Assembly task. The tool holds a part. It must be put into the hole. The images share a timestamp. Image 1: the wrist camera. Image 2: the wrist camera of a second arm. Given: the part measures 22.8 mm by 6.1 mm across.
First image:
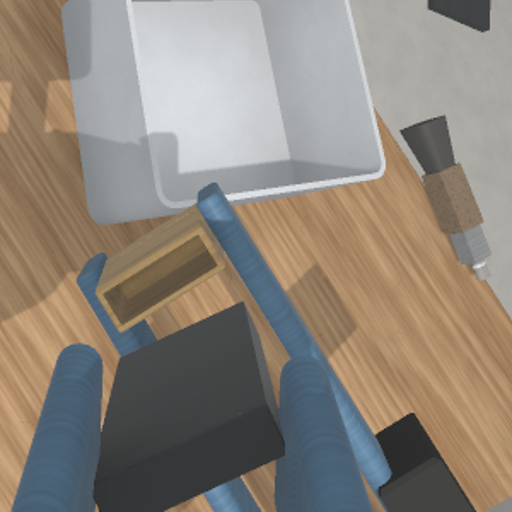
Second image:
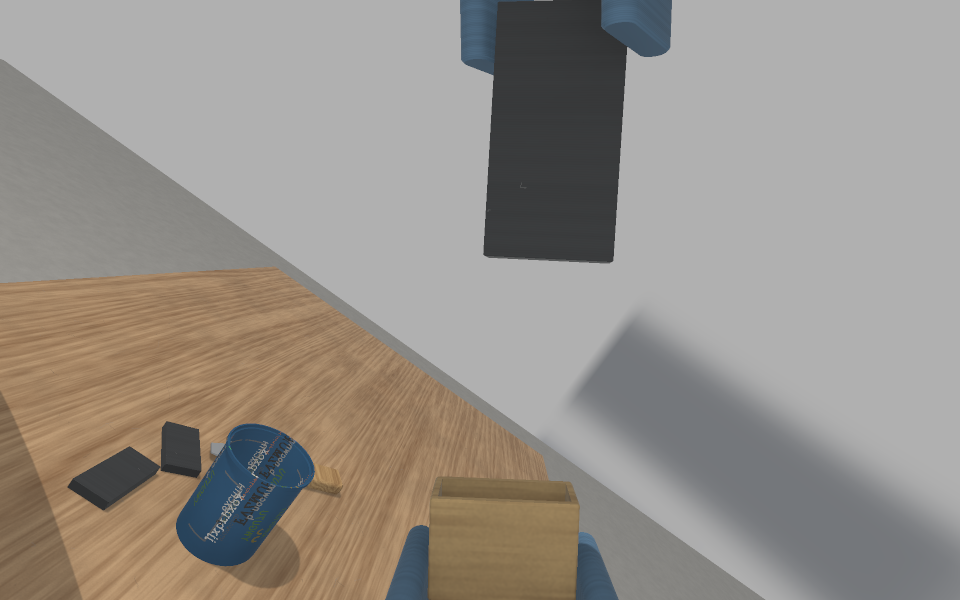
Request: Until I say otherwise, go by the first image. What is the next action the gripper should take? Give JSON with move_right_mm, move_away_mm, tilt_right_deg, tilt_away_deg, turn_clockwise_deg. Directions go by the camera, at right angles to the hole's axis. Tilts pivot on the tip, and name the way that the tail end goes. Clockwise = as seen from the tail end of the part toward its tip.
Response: {"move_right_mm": -6.3, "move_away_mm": 2.3, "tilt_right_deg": 0, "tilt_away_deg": 3, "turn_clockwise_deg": -7}
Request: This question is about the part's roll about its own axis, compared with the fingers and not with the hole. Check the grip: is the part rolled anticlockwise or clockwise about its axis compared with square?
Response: Anticlockwise
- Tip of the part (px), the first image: (189,346)
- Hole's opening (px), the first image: (160,279)
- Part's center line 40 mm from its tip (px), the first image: (188,450)
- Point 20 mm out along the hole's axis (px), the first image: (156,309)
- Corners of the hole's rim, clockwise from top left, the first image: (102,294), (198,234), (217,265), (121,325)
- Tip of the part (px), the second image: (547,259)
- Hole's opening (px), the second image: (504,489)
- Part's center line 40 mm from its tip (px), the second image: (561,37)
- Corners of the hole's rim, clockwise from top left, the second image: (442,478), (565,483), (571,501), (437,496)
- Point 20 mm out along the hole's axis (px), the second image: (507,386)
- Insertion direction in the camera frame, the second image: [-0.03, 1.00, 0.07]
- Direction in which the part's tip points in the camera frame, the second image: [-0.06, 1.00, 0.03]
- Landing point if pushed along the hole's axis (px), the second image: (538,495)
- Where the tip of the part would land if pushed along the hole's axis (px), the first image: (189,271)
